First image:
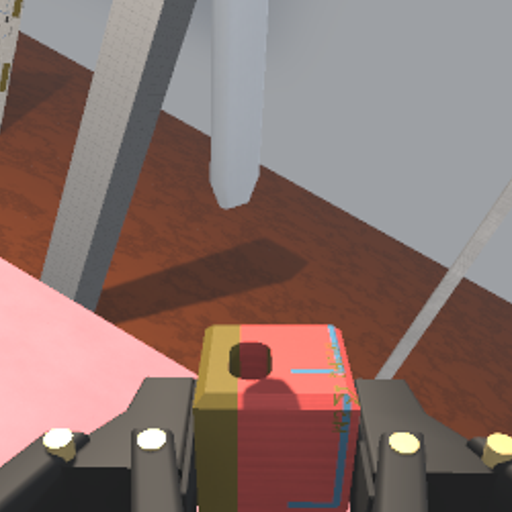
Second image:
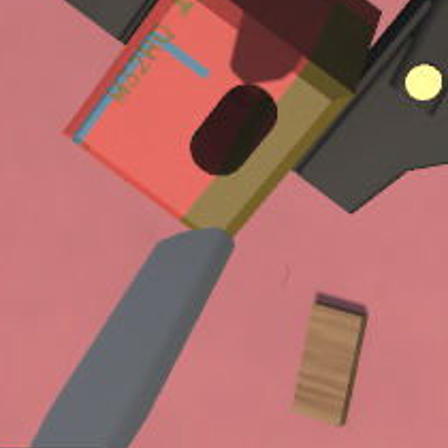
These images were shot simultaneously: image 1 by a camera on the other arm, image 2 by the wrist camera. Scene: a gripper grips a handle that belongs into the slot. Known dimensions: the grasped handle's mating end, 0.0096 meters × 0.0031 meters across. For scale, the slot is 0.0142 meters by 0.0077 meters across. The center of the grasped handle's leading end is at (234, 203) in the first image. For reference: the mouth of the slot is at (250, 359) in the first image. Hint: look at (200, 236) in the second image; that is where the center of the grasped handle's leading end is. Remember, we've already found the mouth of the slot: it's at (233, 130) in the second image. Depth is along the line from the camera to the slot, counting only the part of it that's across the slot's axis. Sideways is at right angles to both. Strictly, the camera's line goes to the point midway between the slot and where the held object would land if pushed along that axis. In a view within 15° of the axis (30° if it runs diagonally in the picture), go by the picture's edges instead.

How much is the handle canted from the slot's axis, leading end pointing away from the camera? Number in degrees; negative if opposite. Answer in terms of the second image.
3
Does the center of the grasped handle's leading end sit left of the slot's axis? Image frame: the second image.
no
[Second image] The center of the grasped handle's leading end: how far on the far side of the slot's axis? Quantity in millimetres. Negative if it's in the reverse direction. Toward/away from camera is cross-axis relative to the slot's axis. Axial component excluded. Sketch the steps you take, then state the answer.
The second image: leading end at (200, 236), slot at (233, 130)
The first image: leading end at (234, 203), slot at (250, 359)
Let g be the gap along the axis, d the offset away from the second image's camera, and s the offset to the right in the second image
s ≈ 2.2 mm
In the second image it looks 12.7 mm out along the axis: 0.37 g + 0.93 d - 0.01 s = 12.7
In the first image it looks 24.8 mm out along the axis: 0.87 g + 0.48 d - 0.1 s = 24.8
Solving: g = 27.2 mm, d = 2.9 mm
Final answer: 2.9
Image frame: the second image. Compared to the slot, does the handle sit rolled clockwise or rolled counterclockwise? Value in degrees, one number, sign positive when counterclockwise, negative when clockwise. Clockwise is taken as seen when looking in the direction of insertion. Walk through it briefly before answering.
Across its leading end, its midline runs from (177, 240) to (224, 233)
Matched to the slot, that would run from (186, 254) to (215, 219)
So it's rolled about 42° clockwise
Final answer: -42
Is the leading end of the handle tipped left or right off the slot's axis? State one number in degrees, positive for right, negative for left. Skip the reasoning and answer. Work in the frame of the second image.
2
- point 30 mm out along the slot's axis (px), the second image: (188, 217)
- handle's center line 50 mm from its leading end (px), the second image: (95, 417)
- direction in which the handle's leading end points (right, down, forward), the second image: [0.30, -0.37, 0.88]
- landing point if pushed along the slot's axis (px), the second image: (238, 157)
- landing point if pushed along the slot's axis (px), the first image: (235, 353)
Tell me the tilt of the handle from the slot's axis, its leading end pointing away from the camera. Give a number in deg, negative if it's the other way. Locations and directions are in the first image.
3
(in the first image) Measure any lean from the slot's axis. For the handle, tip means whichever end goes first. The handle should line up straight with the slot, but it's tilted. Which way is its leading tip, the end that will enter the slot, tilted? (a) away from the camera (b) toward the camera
a
